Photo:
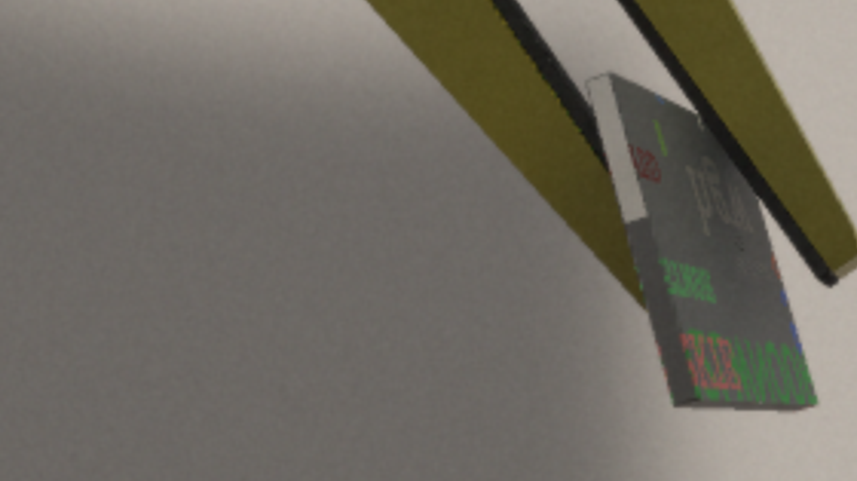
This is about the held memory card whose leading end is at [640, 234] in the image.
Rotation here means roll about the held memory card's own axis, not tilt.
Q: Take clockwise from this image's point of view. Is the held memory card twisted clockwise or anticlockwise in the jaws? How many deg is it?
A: Clockwise, 19.0 degrees

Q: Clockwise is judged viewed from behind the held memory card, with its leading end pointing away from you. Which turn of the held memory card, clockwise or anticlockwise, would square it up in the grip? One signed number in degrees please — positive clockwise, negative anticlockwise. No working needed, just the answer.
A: 19.0

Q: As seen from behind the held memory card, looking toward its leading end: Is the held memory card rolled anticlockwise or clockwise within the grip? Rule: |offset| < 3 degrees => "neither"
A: Anticlockwise

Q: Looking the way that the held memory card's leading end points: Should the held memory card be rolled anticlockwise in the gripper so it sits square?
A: No
